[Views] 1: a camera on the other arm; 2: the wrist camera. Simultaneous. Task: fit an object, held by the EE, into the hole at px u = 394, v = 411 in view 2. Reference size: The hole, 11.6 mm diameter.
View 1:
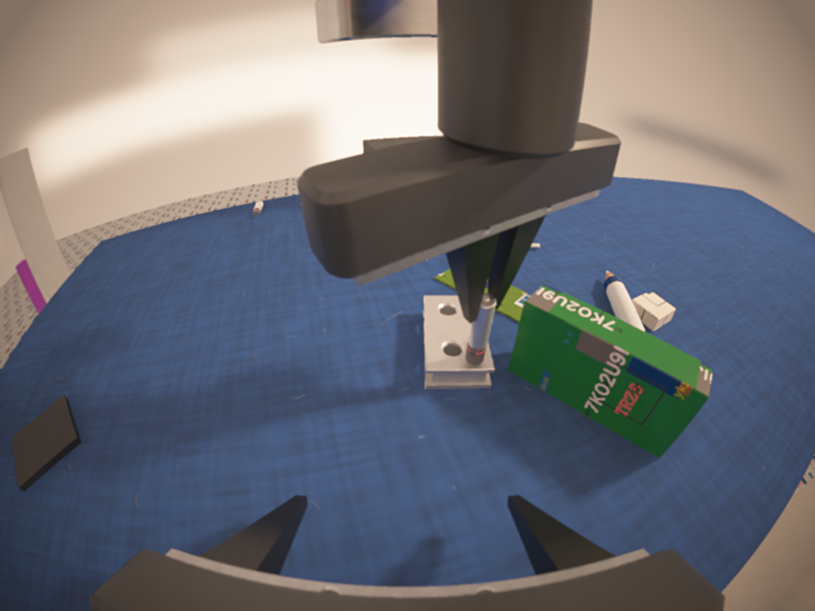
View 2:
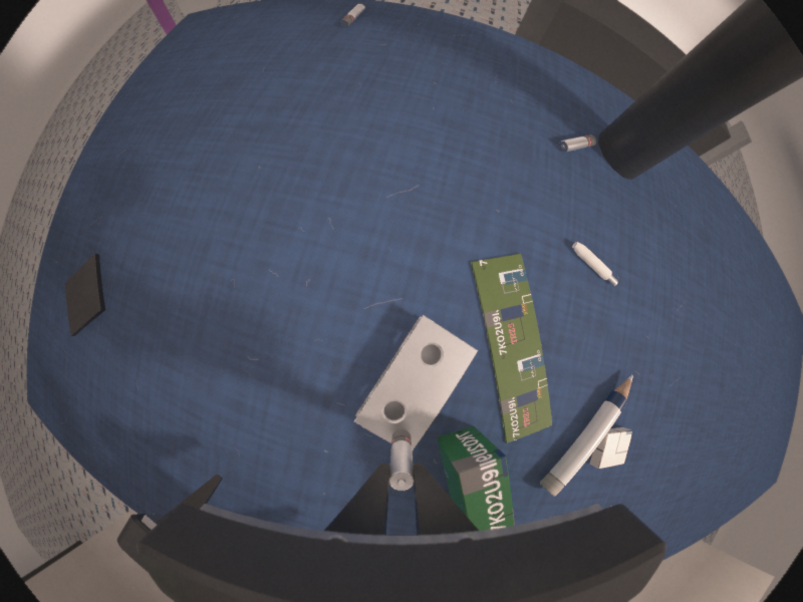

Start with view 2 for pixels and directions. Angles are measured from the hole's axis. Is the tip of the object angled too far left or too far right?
Too far right
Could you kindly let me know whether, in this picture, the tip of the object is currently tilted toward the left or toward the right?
The tip is tilted toward the right.
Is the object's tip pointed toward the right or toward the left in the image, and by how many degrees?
Toward the right, 6°
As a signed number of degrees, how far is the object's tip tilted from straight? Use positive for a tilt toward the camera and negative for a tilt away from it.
+5°
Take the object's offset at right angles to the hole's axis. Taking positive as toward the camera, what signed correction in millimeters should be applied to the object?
+15.2 mm
